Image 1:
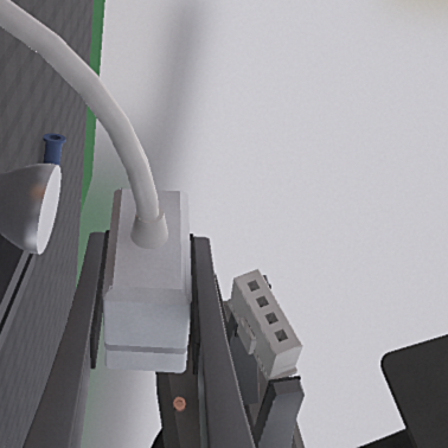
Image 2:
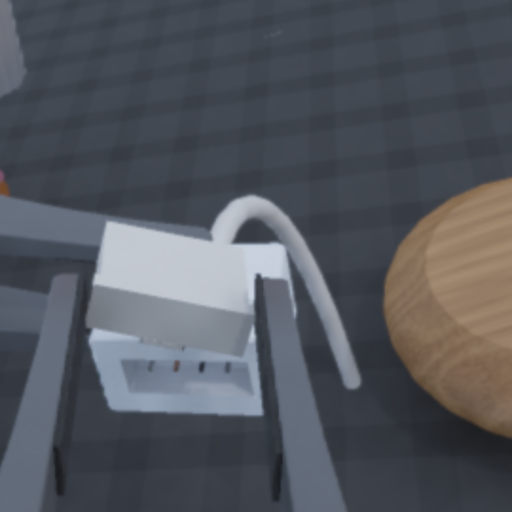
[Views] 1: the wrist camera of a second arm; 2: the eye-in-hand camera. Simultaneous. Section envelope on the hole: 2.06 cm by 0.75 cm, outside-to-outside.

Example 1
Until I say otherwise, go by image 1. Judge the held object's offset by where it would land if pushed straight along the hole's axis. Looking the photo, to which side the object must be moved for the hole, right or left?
Left
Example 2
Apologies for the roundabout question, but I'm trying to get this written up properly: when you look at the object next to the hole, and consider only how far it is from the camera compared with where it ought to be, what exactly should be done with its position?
Move it closer to the camera
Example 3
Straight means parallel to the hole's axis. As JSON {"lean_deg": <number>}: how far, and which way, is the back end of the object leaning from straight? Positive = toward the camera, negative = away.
{"lean_deg": -11}
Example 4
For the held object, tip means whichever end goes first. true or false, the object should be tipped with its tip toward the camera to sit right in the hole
false
